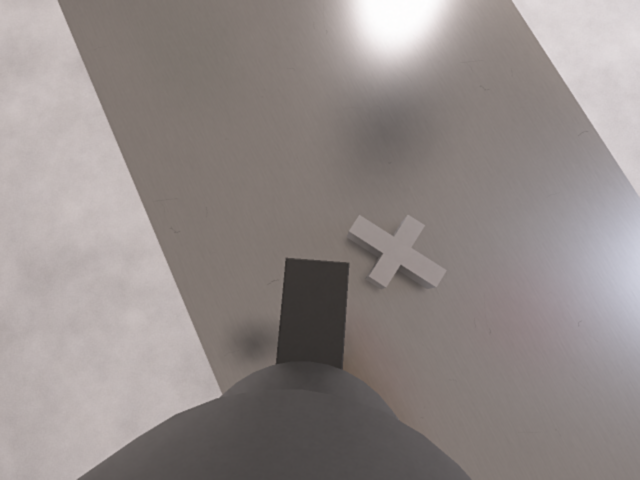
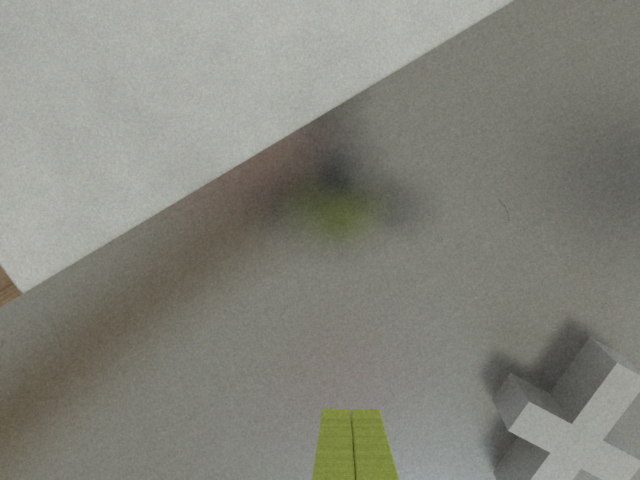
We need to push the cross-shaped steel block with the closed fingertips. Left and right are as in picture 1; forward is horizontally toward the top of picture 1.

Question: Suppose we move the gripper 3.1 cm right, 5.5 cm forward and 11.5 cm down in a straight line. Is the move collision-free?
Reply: No
